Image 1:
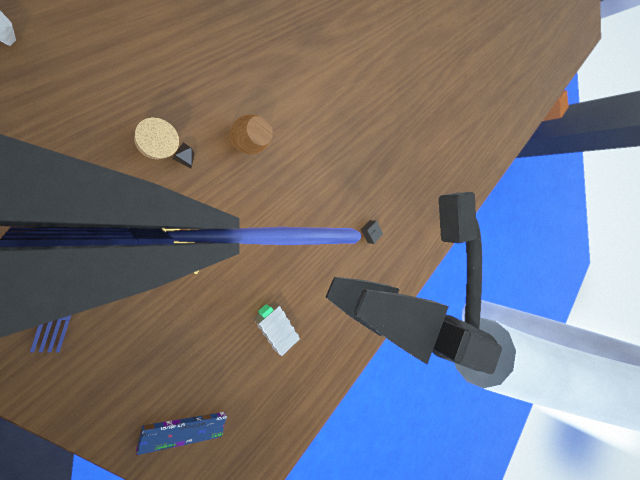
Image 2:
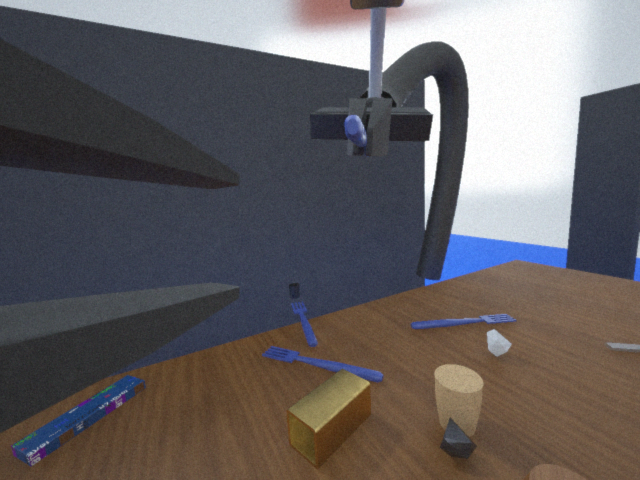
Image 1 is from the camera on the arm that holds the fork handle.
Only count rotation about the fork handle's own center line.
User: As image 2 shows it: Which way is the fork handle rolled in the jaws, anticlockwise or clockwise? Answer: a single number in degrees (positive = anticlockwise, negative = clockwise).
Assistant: +12
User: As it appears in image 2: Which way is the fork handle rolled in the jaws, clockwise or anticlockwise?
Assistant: Anticlockwise
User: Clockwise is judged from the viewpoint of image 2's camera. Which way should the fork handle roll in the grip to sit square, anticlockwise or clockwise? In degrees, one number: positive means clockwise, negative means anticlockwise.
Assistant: +12
